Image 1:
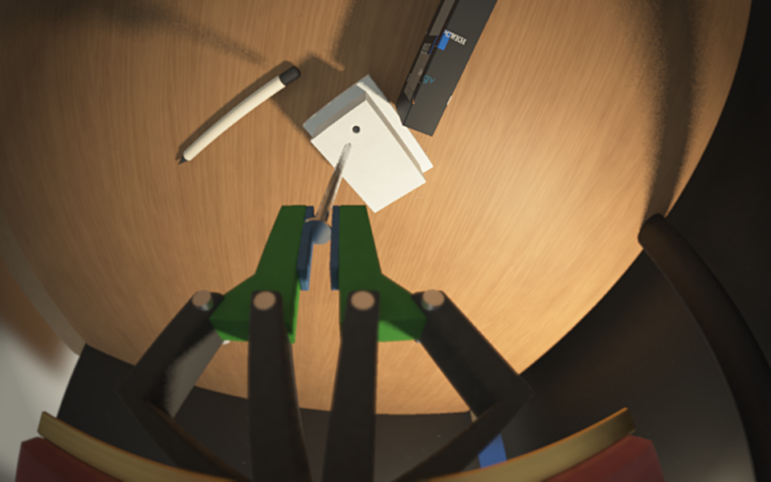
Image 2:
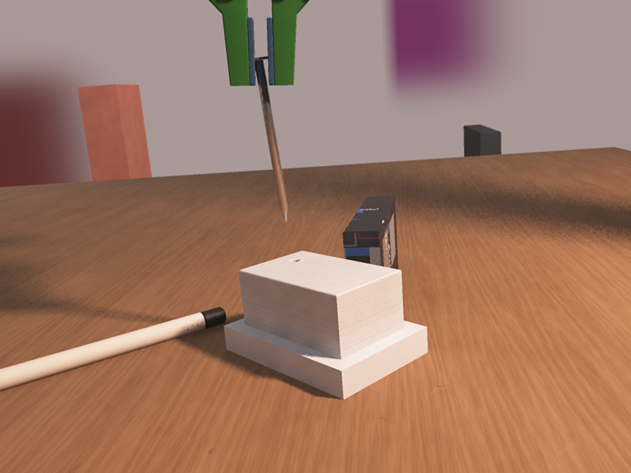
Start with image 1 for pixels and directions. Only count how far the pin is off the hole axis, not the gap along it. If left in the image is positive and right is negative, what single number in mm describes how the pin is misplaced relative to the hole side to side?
+2 mm
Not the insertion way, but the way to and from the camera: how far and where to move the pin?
1 mm closer to the camera
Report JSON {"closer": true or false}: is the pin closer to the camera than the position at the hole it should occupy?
{"closer": false}
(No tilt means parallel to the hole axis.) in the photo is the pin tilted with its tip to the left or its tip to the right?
right
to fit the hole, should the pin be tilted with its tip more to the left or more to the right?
left
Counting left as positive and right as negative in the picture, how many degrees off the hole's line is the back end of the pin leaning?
4°
